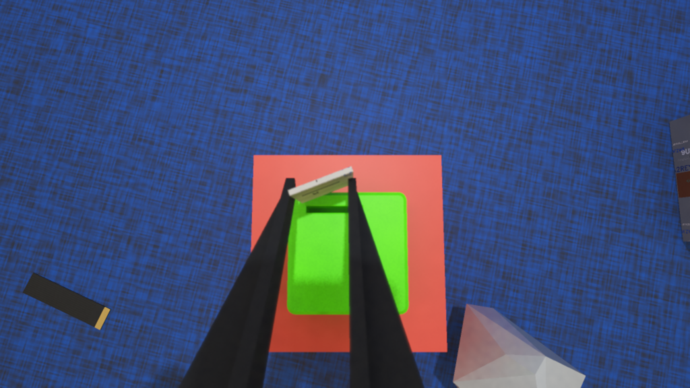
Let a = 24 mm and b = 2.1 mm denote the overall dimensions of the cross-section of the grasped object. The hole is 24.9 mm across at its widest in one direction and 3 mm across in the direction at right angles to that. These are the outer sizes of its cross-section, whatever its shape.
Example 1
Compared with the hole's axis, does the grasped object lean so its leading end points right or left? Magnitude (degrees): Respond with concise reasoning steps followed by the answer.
Leading end at (326, 191)
30 mm back along its center line: (321, 181)
If it were straight, that would be at (322, 181)
The difference has a component of 1.7 px left
At about 2.79 px/mm, that's 1.7 / 2.79 = 0.6 mm
Its rear end leans asin(0.6 / 30) = 1° that way, so its leading end points right
=> 1° right
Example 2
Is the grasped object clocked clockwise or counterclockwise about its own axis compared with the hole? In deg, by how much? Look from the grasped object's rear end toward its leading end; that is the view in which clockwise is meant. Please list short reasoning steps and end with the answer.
Across its leading end, its midline runs from (301, 201) to (352, 181)
Matched to the hole, that would run from (299, 191) to (354, 191)
So it's rolled about 21° counterclockwise
=> 21° counterclockwise
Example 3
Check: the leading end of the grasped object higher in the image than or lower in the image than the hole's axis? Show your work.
Leading end at (326, 191), hole at (334, 209)
Gap along the axis ≈ 0.4 mm
Pushed straight in, it lands at (327, 191)
Its miss has a component of 17.9 px toward the top of the picture
Scale that way ≈ 2.25 px/mm
Offset = 17.9 / 2.25 = 8.0 mm
=> higher
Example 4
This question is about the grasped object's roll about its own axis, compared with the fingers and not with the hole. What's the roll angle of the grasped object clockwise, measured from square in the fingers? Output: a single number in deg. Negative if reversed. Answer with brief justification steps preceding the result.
Across its leading end, its midline runs from (301, 201) to (352, 181)
Square in the fingers, that would run from (299, 191) to (354, 191)
So it's rolled about 21° counterclockwise
=> -21
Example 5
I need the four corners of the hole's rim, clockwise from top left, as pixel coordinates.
(306, 206), (362, 206), (362, 212), (305, 212)
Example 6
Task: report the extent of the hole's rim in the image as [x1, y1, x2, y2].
[305, 206, 362, 212]
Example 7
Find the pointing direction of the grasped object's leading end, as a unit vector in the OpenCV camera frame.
[0.02, 0.11, 0.99]
